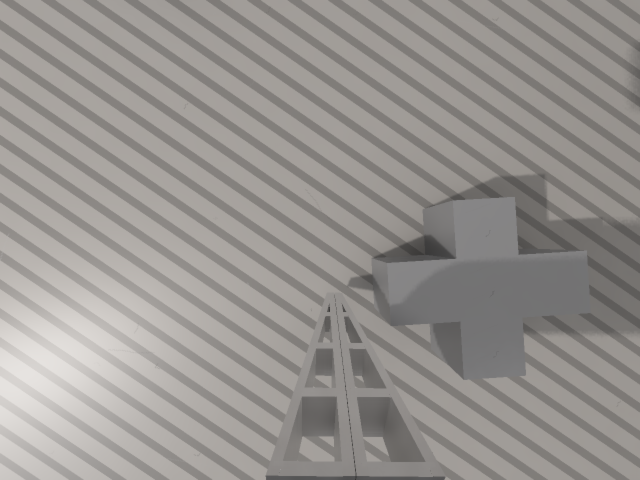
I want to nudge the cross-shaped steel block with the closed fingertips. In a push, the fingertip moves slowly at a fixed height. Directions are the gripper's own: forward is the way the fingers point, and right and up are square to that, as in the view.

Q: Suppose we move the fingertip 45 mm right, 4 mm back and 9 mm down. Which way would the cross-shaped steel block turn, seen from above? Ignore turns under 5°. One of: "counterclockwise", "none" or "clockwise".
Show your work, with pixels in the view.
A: The push goes from (334, 296) to (419, 315).
In the view, it goes mostly right.
The center of mass is at (467, 282). Projected to the push's height, it's at (461, 280).
The push's line passes below the center of mass.
Pushing right, below the center of mass, turns it counterclockwise.
Answer: counterclockwise

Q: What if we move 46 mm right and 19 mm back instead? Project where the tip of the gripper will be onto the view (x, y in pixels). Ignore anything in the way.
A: (436, 323)

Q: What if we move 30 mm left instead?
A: (276, 295)
